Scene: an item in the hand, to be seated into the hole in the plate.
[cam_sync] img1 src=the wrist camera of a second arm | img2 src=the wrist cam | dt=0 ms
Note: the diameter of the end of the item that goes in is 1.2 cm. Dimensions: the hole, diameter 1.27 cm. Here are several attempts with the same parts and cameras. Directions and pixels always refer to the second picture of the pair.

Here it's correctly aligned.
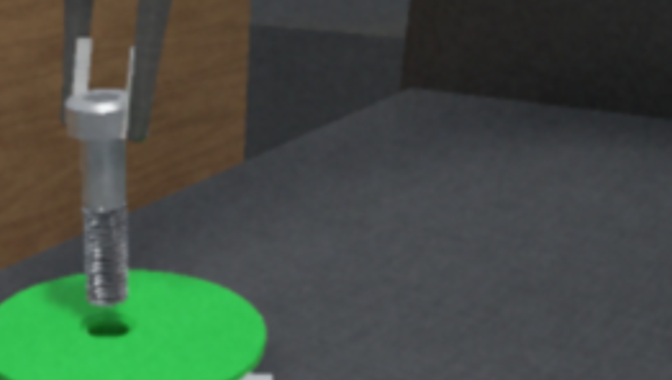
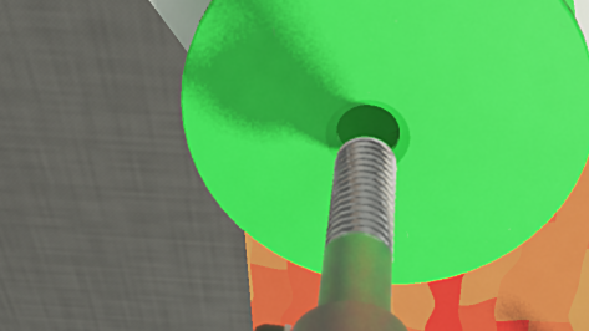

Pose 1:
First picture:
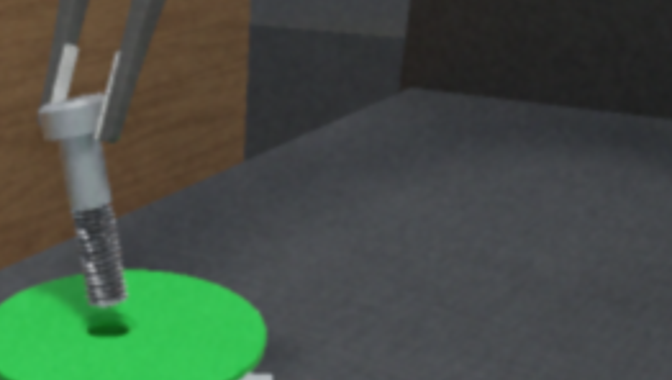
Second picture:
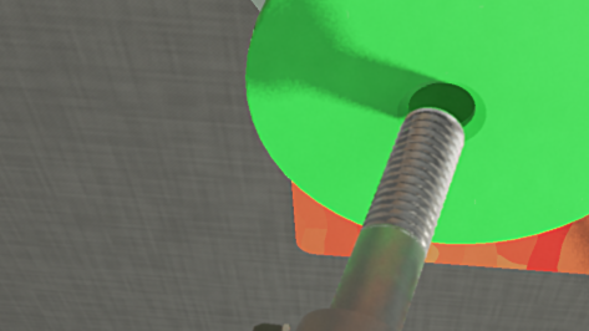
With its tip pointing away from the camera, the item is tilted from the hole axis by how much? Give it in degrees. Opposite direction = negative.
3

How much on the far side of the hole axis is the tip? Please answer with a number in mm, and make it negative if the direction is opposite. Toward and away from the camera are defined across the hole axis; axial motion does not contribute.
-2.0

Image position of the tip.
(433, 131)

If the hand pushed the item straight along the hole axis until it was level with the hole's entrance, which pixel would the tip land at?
(434, 106)

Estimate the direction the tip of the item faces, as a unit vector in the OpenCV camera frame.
[0.28, -0.81, 0.51]
